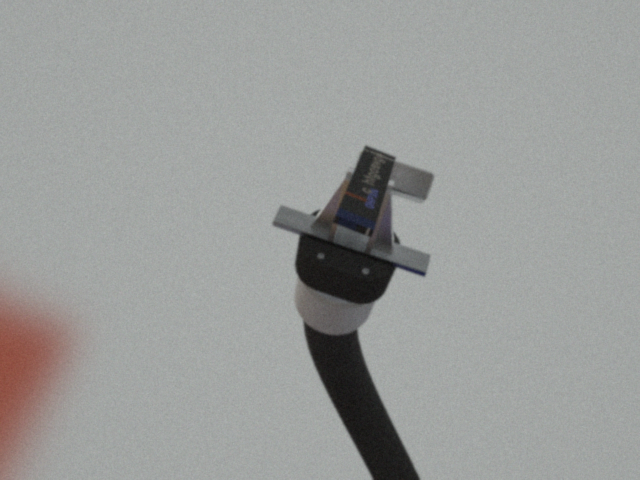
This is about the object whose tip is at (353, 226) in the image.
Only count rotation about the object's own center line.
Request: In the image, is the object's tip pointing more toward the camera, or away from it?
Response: toward
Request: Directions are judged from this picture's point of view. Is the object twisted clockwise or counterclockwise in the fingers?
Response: clockwise
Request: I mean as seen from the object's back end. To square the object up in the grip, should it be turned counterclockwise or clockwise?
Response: clockwise
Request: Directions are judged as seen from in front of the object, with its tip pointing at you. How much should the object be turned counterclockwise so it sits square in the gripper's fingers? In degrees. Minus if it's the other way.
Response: 4
